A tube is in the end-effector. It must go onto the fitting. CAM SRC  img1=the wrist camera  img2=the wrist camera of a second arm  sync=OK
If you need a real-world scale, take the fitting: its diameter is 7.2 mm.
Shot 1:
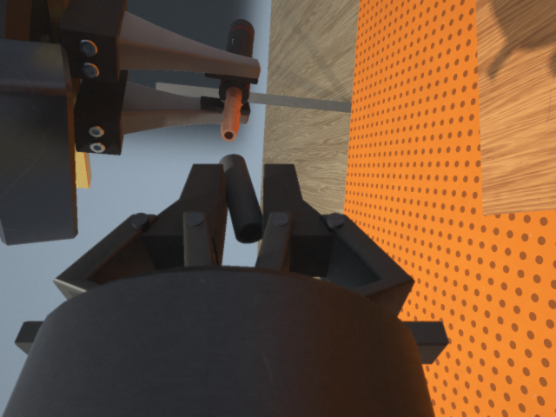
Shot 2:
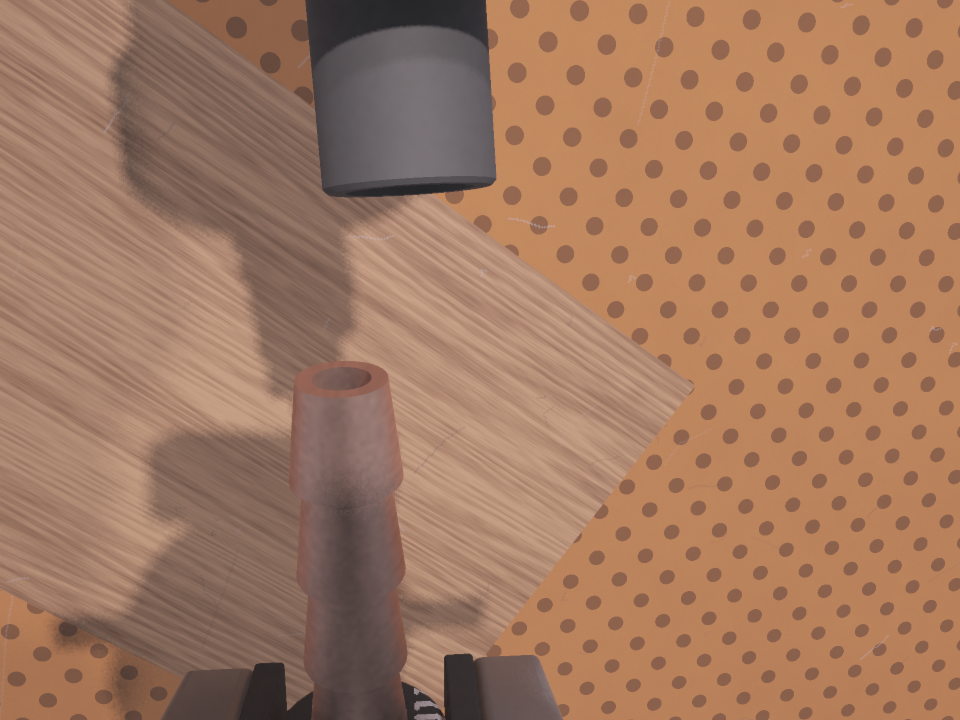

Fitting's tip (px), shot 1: (228, 135)
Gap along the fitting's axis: 11 mm
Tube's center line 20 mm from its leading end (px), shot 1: (242, 203)
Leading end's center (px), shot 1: (231, 164)
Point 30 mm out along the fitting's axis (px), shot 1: (221, 192)
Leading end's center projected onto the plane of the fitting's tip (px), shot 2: (413, 360)

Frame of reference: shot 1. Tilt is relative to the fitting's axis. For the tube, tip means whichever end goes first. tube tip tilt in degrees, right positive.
-14.5

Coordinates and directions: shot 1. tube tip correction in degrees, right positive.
14.5

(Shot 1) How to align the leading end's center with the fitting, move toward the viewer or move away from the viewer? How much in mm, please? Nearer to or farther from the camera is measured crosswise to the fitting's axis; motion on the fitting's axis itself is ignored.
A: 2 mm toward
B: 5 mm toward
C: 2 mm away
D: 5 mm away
B
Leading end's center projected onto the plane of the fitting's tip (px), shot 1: (233, 145)
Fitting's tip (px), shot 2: (341, 378)
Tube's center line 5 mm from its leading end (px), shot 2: (403, 101)
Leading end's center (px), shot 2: (410, 190)

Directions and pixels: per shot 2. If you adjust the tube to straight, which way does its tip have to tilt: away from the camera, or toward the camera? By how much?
Away from the camera, 14.4 degrees
